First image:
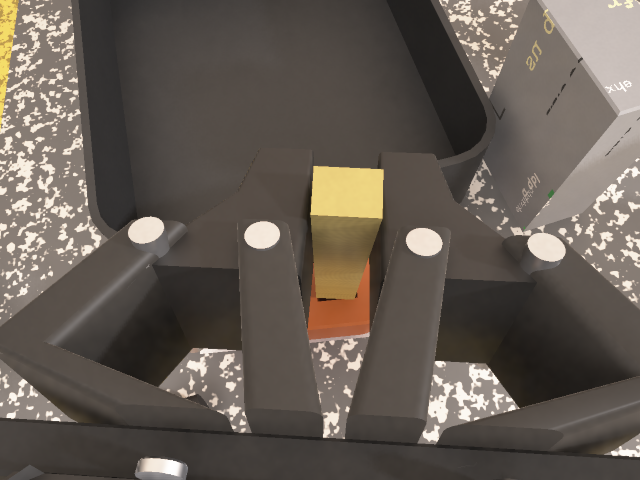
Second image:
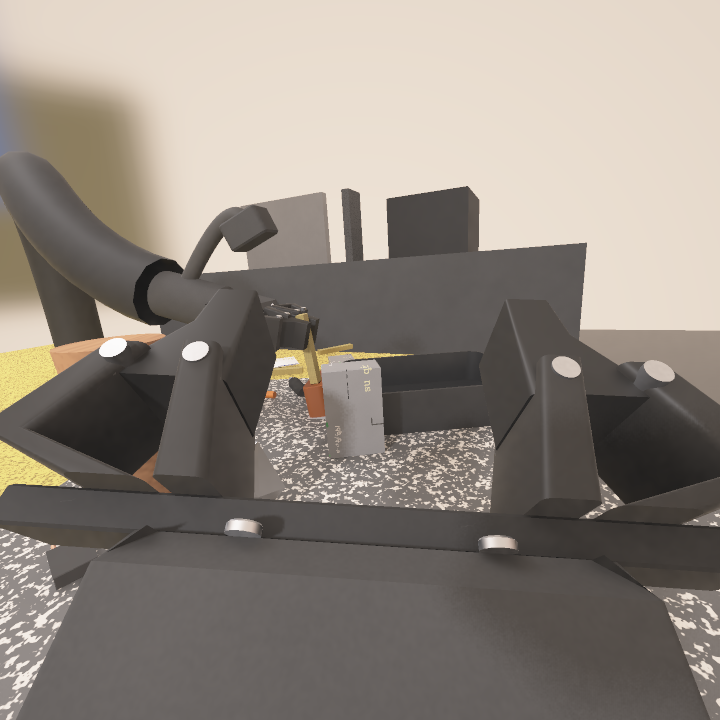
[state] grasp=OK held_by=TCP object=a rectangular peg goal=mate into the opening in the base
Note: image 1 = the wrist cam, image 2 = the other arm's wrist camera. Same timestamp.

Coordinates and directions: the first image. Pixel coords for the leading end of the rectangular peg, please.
x=335, y=284
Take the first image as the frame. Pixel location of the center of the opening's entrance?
x=335, y=284
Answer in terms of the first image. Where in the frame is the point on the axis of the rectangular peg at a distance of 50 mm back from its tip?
x=343, y=221
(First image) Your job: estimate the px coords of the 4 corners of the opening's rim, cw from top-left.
x=314, y=271, x=354, y=267, x=357, y=297, x=317, y=301
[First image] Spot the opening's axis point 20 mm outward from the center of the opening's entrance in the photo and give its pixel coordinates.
x=335, y=266
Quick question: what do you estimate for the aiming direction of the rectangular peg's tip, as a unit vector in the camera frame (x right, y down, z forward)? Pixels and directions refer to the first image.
[0.00, 0.29, 0.96]
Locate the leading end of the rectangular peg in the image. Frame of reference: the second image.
x=316, y=381
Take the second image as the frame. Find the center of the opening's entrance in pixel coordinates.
x=316, y=382
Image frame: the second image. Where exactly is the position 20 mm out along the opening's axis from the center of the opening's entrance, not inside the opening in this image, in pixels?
x=311, y=361
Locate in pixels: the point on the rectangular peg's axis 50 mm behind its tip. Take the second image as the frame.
x=304, y=328
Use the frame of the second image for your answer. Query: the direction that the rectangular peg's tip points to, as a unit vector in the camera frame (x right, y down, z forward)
[0.17, 0.95, 0.26]
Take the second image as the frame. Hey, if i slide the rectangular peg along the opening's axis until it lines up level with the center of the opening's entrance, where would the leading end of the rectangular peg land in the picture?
x=316, y=382
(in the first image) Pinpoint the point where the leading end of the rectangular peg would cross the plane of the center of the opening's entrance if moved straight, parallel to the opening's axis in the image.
x=335, y=285
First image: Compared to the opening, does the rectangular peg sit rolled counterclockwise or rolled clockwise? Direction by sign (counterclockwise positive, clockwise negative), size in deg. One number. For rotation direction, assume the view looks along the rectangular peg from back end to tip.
-9
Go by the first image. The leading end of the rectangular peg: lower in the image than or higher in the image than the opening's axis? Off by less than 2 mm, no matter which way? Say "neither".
neither
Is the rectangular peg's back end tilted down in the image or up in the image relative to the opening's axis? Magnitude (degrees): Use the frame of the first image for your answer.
up, 1 degree
